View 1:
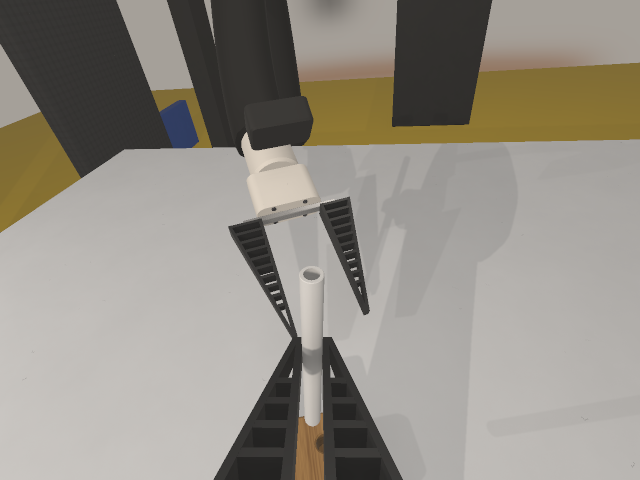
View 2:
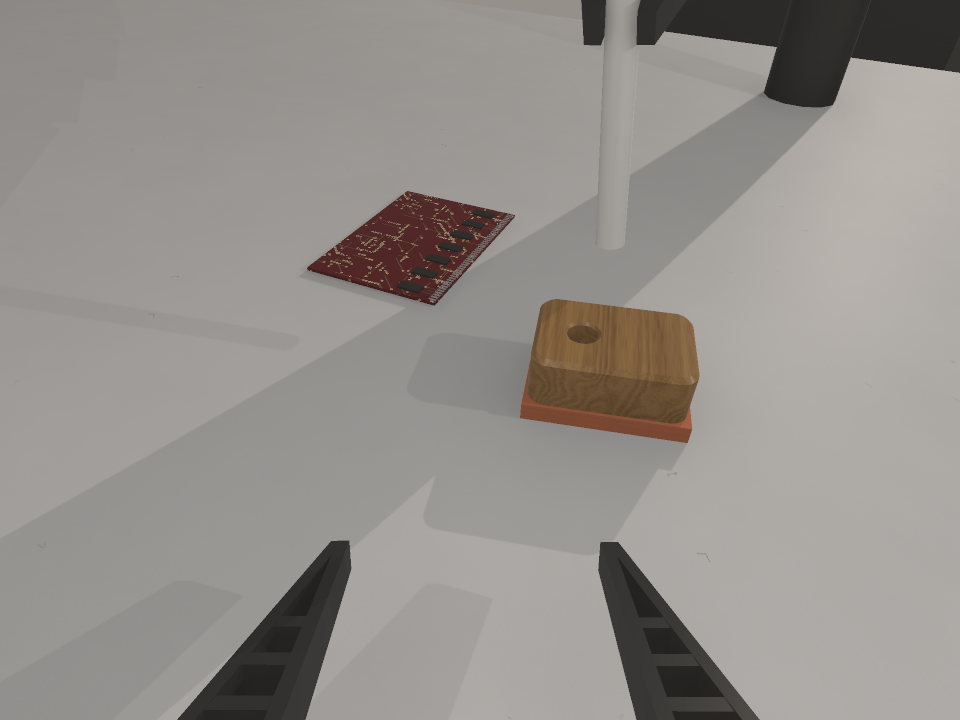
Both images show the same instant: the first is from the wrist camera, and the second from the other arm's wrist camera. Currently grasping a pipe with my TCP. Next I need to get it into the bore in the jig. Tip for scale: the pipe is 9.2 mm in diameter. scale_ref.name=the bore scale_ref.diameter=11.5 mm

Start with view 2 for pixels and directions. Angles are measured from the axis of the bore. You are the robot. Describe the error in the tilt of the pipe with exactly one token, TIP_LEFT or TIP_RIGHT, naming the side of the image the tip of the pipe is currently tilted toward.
TIP_RIGHT
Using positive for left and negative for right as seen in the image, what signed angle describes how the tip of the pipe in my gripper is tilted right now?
-6°
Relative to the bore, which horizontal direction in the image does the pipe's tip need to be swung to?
Left
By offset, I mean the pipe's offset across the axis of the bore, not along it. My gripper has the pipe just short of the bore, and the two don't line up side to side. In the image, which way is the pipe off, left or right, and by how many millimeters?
Right, 4 mm
